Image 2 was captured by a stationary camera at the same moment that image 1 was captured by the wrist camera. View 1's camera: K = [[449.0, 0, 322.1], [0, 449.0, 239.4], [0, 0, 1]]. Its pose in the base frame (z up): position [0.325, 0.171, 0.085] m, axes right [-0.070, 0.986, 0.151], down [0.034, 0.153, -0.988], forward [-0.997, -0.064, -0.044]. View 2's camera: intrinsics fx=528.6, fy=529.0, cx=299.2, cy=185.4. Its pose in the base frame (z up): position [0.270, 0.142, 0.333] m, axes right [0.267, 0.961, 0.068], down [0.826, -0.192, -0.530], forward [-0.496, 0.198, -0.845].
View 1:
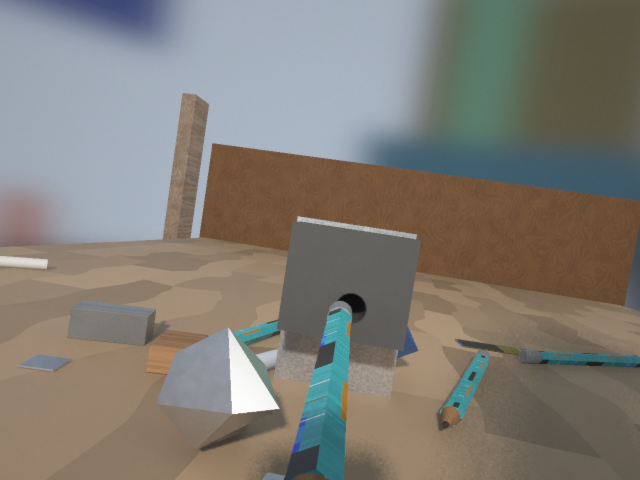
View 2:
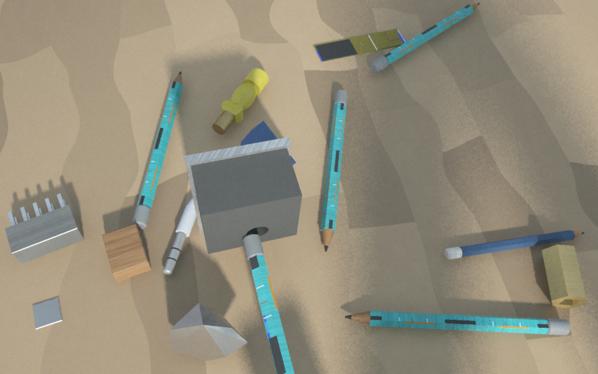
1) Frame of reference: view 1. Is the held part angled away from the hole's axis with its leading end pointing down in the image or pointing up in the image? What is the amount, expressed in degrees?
up, 1.3°

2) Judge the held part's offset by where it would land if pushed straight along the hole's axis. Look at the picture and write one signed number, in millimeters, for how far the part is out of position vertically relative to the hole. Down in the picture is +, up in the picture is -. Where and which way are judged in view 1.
+1.4 mm
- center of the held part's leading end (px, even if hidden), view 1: [340, 312]
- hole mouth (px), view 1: [350, 308]
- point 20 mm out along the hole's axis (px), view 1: [350, 318]
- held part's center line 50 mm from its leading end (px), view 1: [335, 345]
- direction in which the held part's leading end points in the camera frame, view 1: [0.07, -0.06, 1.00]
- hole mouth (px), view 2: [257, 232]
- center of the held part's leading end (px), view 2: [250, 236]
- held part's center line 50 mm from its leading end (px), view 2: [270, 316]
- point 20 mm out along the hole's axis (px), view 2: [265, 262]
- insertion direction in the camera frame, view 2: [-0.27, -0.83, 0.50]
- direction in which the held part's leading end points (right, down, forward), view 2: [-0.27, -0.84, 0.48]
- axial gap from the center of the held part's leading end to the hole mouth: 0.8 mm
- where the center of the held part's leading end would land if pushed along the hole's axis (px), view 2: [250, 235]
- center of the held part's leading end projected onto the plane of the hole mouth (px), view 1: [340, 311]
